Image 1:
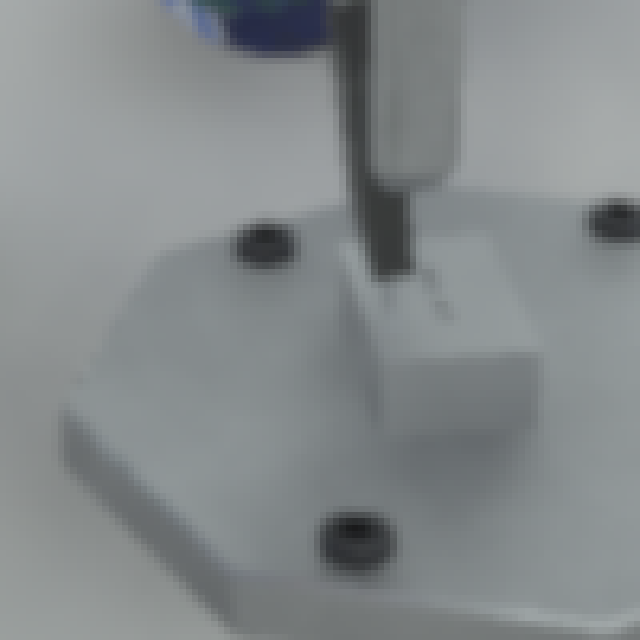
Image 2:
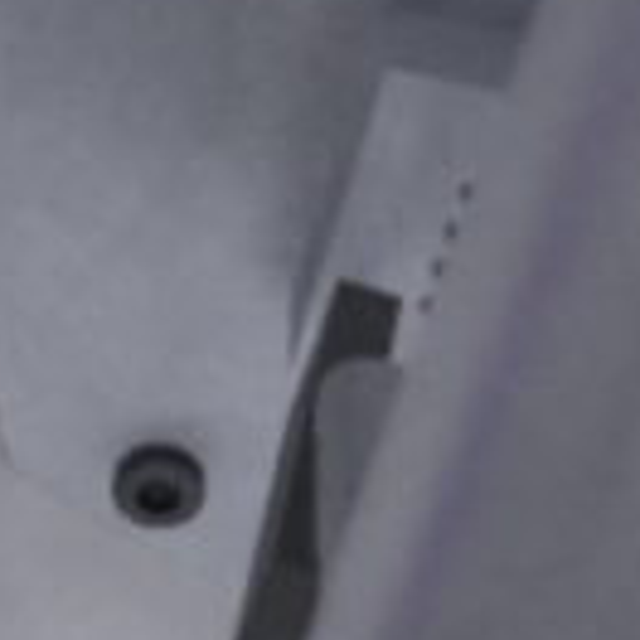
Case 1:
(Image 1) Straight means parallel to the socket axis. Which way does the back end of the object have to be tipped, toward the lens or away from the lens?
Away from the lens
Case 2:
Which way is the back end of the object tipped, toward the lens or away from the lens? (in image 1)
Toward the lens
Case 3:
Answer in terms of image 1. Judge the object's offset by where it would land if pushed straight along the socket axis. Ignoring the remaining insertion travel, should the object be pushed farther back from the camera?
Yes.
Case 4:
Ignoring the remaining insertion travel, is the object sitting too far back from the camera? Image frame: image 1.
No.
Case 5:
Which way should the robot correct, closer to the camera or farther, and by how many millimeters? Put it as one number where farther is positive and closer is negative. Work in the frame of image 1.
+3.0 mm
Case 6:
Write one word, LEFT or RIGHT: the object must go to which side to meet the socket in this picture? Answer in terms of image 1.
RIGHT
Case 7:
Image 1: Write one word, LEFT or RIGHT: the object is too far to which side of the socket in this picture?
LEFT
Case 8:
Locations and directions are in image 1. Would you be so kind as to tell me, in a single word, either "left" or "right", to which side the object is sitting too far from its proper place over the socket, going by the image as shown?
left
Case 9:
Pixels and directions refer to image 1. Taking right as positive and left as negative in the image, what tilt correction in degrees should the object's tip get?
-6°
